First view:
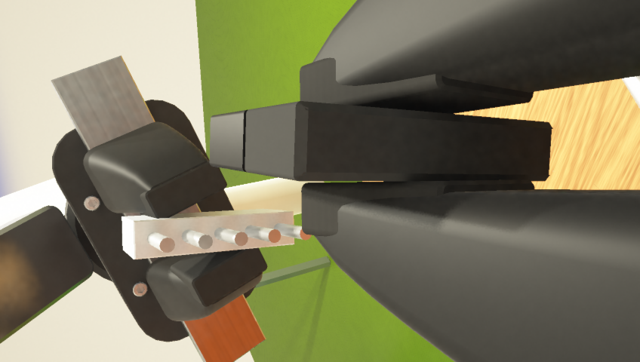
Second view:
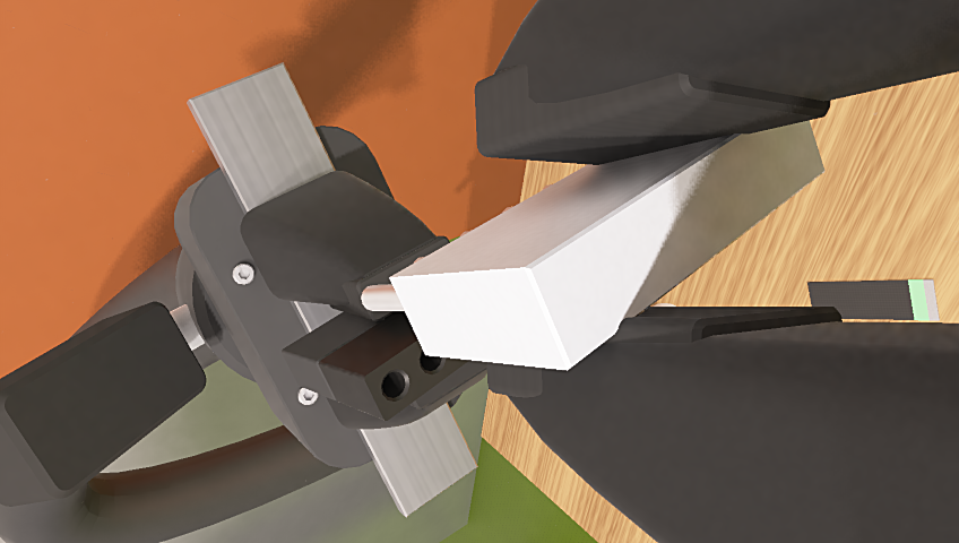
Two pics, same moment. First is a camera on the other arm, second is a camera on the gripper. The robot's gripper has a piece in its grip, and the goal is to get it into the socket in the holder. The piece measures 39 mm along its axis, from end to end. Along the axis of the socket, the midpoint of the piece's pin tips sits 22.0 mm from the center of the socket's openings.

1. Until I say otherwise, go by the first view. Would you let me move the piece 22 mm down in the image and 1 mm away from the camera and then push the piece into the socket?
No. That move goes the wrong way. Swing the piece's back end 5 deg up in the image, pivoting on its leading end. Move the piece 22 mm up in the image and 1 mm away from the camera. Then push it straight in.
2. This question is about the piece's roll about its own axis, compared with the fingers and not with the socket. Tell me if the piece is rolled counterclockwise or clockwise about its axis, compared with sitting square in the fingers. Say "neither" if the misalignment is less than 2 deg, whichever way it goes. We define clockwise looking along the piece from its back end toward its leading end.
Counterclockwise
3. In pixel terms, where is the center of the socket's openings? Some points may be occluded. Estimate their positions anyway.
(317, 145)
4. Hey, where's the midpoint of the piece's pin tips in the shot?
(241, 238)
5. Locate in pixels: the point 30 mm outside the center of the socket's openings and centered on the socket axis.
(260, 144)
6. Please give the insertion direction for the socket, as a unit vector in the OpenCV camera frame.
[0.46, 0.07, -0.88]
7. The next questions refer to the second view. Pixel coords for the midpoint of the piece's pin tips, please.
(468, 242)
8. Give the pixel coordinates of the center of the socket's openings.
(467, 334)
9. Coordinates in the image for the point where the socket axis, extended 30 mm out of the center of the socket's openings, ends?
(593, 356)
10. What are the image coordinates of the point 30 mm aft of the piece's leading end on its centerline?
(631, 220)
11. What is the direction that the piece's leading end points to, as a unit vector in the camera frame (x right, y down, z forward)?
[-0.56, 0.04, 0.83]
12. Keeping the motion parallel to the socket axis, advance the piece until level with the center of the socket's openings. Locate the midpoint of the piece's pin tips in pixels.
(387, 241)
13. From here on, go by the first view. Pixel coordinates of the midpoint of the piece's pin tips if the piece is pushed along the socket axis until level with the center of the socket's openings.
(280, 260)
